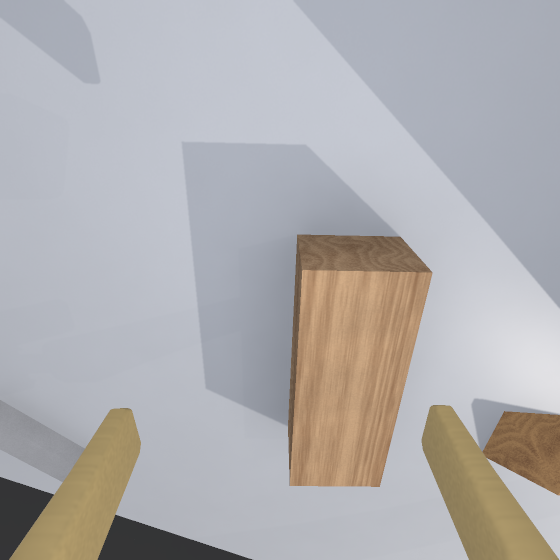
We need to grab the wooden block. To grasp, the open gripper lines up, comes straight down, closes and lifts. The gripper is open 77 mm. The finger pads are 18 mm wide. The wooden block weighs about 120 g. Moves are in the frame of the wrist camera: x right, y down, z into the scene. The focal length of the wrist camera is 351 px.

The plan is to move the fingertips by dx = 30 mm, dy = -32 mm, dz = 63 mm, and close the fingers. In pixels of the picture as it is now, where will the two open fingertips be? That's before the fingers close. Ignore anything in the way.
(262, 296) and (434, 295)

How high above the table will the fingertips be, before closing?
12 mm

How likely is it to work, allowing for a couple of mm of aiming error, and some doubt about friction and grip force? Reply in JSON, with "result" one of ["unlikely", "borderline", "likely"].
{"result": "likely"}
